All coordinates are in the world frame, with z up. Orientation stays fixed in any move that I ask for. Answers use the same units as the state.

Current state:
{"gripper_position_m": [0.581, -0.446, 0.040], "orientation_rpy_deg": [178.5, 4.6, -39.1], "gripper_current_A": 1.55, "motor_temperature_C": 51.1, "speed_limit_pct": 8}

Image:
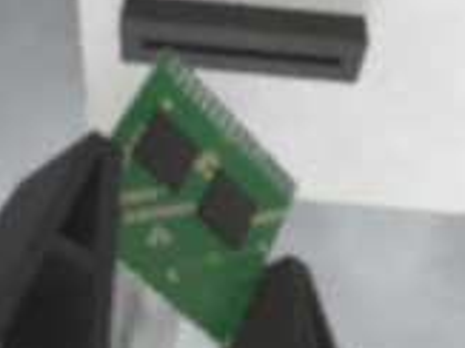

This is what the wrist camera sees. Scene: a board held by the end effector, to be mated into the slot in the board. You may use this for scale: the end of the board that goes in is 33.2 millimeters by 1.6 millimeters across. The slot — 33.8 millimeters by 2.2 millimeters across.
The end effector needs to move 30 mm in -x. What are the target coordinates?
[0.551, -0.446, 0.040]

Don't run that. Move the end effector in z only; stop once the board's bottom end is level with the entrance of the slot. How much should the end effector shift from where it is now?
[0.000, 0.000, -0.012]
